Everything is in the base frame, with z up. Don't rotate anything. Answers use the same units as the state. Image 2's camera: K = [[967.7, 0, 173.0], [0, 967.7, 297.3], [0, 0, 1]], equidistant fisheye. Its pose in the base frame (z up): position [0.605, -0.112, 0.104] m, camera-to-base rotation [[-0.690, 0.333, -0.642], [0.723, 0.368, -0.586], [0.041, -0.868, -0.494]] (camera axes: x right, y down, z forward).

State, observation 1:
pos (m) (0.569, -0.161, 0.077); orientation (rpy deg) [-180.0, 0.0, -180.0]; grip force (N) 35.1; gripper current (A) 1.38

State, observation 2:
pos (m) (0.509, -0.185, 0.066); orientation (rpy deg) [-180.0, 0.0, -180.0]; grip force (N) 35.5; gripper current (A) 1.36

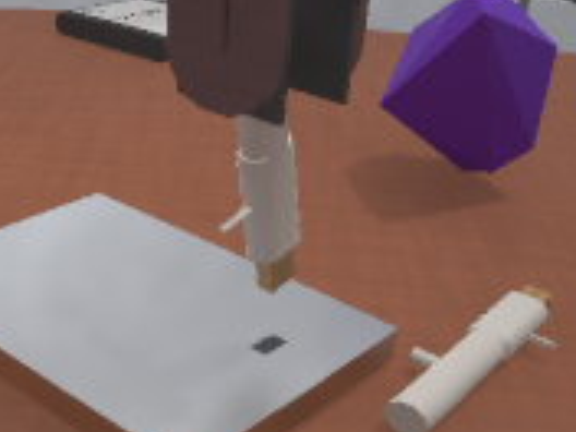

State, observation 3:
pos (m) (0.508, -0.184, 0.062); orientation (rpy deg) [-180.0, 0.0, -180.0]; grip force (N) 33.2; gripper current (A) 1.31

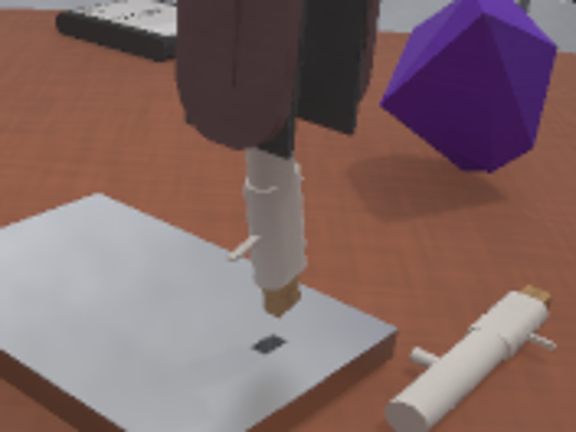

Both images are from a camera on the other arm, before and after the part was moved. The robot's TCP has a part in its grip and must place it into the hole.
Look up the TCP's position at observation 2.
(0.509, -0.185, 0.066)
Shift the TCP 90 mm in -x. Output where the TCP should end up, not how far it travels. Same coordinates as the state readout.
(0.418, -0.184, 0.062)
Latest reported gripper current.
1.31 A
